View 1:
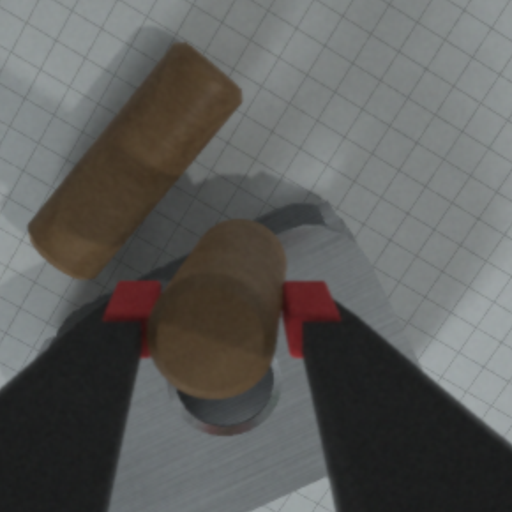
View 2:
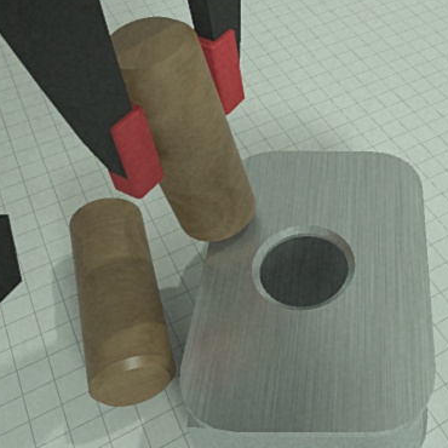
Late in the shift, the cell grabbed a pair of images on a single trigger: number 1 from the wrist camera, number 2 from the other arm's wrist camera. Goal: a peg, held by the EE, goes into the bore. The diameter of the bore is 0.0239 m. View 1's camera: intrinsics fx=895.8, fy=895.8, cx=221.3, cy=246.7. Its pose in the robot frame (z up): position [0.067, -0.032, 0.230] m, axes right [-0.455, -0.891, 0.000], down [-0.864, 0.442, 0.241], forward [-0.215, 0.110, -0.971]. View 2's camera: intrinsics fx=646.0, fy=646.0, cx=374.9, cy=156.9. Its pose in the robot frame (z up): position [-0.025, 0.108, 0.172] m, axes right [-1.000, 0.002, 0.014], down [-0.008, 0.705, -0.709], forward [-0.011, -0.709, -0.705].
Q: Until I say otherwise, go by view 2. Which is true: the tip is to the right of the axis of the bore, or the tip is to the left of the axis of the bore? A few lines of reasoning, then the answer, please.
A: Tip at (219, 213), bore at (303, 265)
Gap along the axis ≈ 1.2 mm
Pushed straight in, it lands at (220, 216)
Its miss has a component of 73.5 px left
Scale that way ≈ 3.7 px/mm
Offset = 73.5 / 3.7 = 19.9 mm
Answer: Left
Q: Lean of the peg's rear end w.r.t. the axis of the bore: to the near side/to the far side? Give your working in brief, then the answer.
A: If it were straight, the peg would be seen about 42° from end-on
It's seen about 41° from end-on
Its rear end leans 42 - 41 = 1° to the near side, so its tip points to the far side
Answer: Near side
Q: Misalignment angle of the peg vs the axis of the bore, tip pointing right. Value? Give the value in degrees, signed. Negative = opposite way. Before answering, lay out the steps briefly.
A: Tip at (219, 213)
50 mm back along its center line: (161, 81)
If it were straight, that would be at (185, 72)
The difference has a component of 24.7 px left
At about 4.56 px/mm, that's 24.7 / 4.56 = 5.4 mm
Its rear end leans asin(5.4 / 50) = 6° that way, so its tip points right
Answer: 6
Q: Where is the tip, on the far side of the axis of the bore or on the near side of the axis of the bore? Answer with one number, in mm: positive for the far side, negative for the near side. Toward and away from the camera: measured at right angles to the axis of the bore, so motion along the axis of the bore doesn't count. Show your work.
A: View 2: tip at (219, 213), bore at (303, 265)
View 1: tip at (240, 263), bore at (224, 383)
Let g be the gap along the axis, d the offset away from view 2's camera, and s the offset to the right in view 2
s ≈ -19.9 mm
In view 2 it looks 17.4 mm out along the axis: 0.59 g + 0.81 d + 0.08 s = 17.4
In view 1 it looks -27.2 mm out along the axis: 0.38 g - 0.61 d + 0.69 s = -27.2
Solving: g = 1.0 mm, d = 22.7 mm
Answer: 22.7
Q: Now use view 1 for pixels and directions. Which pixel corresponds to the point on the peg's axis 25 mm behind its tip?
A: (230, 288)
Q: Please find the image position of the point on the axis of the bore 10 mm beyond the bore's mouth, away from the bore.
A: (224, 400)
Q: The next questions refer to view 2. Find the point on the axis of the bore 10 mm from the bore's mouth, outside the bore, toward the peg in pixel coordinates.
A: (301, 242)
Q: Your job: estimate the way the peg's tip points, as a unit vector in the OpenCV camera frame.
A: [0.08, 0.66, 0.75]
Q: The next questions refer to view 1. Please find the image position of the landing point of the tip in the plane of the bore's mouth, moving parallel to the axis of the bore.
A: (239, 262)
